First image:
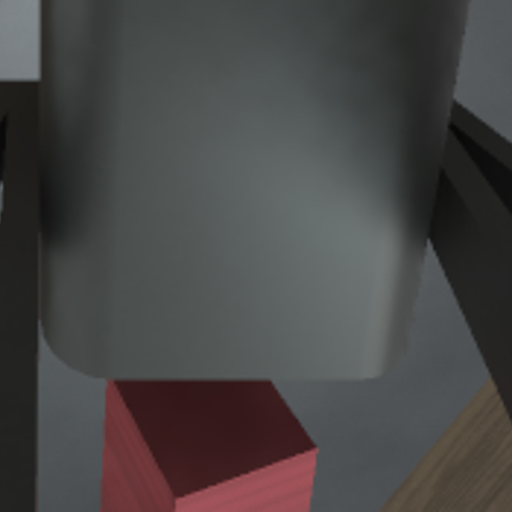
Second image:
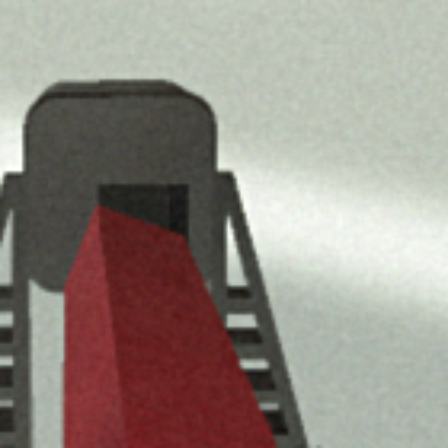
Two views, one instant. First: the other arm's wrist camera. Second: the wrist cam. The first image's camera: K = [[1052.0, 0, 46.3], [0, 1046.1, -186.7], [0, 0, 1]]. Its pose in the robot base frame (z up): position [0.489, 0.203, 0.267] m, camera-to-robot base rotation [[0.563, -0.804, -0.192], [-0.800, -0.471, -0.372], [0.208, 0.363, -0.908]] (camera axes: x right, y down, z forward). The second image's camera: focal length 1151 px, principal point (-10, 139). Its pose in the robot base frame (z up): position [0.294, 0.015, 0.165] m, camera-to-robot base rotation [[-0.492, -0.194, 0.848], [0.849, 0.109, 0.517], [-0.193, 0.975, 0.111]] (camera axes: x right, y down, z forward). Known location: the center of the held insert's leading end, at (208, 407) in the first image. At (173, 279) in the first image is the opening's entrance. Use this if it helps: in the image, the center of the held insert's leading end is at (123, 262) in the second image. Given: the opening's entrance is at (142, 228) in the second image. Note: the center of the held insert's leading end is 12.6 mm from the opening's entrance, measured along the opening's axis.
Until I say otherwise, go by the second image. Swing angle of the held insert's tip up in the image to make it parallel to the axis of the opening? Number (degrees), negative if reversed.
-3
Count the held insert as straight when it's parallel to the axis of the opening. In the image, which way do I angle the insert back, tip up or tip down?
Tip down
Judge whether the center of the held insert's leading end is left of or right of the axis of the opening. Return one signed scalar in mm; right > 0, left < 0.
-3.5
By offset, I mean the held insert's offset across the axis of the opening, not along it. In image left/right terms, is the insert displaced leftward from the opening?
Yes
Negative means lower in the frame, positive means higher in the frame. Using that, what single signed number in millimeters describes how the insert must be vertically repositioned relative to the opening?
+3.4 mm
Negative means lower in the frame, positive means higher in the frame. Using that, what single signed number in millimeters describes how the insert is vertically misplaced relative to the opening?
-3.4 mm
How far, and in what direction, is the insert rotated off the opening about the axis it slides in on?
21 degrees clockwise
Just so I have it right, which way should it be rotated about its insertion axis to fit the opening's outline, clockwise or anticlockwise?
Anticlockwise
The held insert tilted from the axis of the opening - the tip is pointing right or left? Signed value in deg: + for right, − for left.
-1
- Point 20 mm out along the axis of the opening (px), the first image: (164, 429)
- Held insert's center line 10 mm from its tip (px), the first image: (201, 484)
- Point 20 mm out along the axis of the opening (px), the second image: (148, 250)
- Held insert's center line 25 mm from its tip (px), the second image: (132, 308)
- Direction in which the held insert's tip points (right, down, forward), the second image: [0.07, -0.14, 0.99]
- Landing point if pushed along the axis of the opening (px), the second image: (121, 248)
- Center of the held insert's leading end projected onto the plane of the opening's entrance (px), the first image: (216, 308)
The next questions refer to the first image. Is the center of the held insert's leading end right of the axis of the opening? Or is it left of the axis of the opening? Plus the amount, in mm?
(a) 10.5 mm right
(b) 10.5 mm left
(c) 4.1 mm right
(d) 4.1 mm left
c
